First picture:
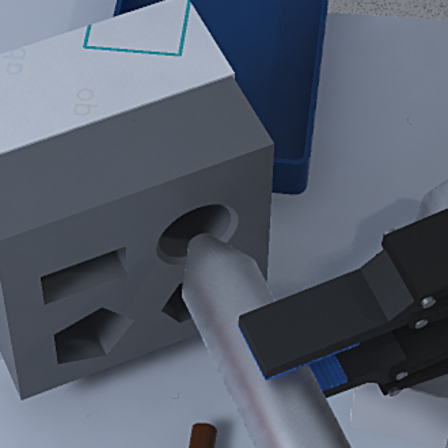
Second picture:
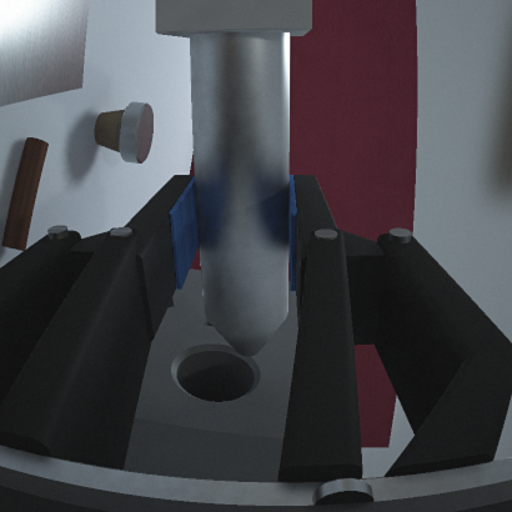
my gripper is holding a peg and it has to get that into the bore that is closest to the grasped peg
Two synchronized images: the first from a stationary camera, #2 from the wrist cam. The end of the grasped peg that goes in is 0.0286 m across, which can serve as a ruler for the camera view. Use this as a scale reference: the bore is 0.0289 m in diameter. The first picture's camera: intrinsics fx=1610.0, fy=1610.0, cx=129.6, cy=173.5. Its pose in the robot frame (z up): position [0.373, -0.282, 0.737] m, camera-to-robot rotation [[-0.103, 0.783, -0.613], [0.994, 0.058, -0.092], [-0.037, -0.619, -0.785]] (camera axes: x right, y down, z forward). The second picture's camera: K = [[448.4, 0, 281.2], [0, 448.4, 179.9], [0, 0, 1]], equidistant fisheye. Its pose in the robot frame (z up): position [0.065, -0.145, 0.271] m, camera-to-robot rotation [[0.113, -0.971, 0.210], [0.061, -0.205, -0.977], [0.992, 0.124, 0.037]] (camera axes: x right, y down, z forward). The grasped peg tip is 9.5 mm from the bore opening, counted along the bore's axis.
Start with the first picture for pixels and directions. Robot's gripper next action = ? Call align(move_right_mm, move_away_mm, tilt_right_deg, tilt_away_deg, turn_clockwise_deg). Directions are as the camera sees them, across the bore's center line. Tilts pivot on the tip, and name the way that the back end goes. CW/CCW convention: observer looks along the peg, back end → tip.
align(0.3, 11.4, 2, -7, 0)
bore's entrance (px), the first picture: (197, 235)
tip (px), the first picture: (199, 240)
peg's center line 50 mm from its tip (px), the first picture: (258, 358)
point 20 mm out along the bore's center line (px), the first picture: (220, 276)
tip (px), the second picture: (248, 349)
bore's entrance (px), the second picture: (215, 370)
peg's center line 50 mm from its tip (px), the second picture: (243, 221)
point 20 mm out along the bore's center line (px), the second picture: (219, 328)
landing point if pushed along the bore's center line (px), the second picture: (246, 368)
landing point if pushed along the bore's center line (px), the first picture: (188, 220)
